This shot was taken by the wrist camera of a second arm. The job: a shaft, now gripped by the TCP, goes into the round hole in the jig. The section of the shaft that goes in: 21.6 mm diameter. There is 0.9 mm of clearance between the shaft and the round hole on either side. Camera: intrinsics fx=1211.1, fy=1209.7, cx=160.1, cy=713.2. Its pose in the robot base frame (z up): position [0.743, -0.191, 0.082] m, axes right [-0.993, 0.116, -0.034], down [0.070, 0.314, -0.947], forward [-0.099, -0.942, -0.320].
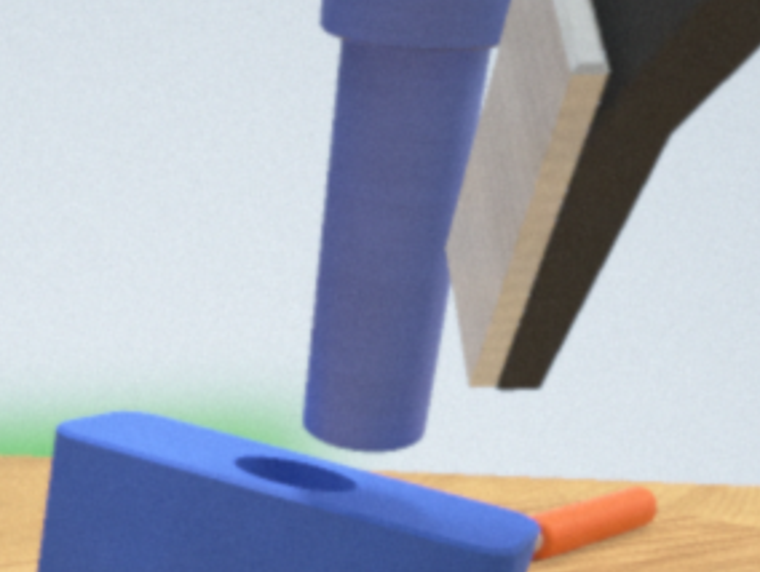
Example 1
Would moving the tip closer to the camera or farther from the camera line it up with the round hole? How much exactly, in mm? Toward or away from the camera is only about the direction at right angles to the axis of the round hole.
Can't tell exactly from this view: somewhere between 2 mm closer and 8 mm farther. I'd look again from closer, or from another side.
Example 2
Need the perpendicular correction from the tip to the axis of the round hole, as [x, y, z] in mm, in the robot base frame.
[7.4, -9.0, 2.6]
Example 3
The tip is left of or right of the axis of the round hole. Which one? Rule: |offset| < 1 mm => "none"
right
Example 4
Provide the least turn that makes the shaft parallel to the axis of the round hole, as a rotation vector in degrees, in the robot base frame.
[13, -10, 4]
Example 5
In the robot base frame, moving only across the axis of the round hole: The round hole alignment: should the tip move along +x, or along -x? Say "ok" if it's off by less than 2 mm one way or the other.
+x
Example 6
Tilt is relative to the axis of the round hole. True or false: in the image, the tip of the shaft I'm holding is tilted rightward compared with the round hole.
True
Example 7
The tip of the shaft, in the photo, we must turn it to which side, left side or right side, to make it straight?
left
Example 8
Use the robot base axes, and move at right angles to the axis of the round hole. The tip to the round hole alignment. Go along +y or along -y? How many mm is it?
-y, 9 mm
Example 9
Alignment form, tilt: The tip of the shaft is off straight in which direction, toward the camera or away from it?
The tip is off straight by 16° away from the camera.
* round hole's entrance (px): [295, 473]
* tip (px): [363, 424]
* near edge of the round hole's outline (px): [291, 486]
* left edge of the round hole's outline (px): [233, 460]
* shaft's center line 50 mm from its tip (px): [406, 114]
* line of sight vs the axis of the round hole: 78 degrees
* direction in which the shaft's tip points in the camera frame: [-0.02, 0.78, 0.63]
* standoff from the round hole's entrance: 12 mm
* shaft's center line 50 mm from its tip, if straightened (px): [438, 110]
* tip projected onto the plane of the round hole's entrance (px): [347, 492]
